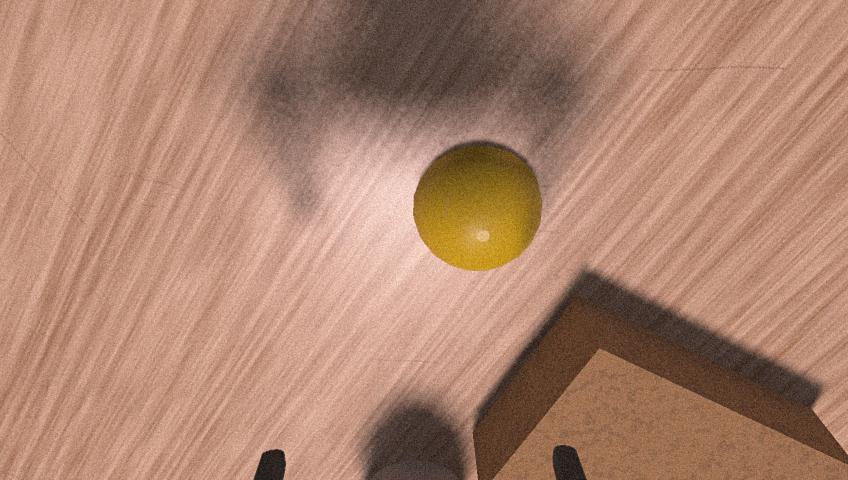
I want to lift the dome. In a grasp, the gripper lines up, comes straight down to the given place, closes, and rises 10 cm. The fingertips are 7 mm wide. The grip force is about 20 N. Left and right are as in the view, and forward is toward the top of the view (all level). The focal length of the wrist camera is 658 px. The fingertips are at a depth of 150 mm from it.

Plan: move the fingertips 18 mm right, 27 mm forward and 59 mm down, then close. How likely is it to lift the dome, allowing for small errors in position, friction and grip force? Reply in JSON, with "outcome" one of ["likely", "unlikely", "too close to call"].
{"outcome": "unlikely"}

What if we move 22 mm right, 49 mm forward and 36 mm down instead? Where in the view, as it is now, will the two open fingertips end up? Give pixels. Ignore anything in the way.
(382, 198) and (633, 196)
